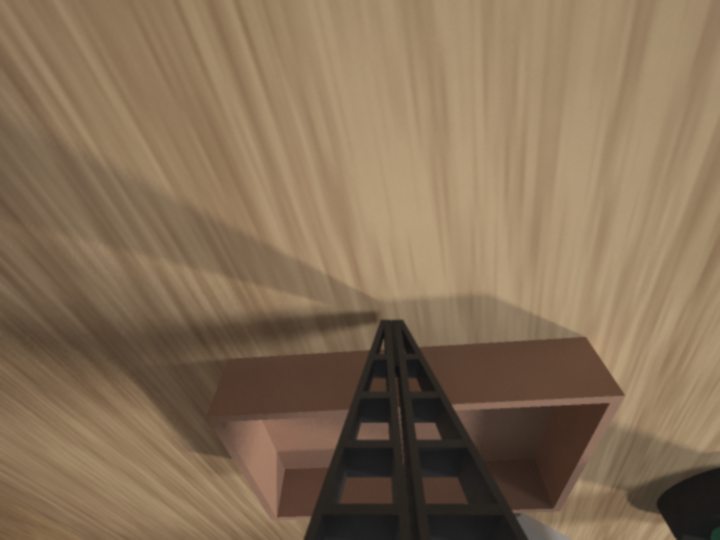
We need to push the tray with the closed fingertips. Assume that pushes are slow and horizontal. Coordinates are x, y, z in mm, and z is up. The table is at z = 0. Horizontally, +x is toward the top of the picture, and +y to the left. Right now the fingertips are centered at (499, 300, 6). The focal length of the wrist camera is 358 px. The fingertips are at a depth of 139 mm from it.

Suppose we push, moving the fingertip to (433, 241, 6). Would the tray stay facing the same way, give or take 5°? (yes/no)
no

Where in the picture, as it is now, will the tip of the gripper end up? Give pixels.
(505, 420)
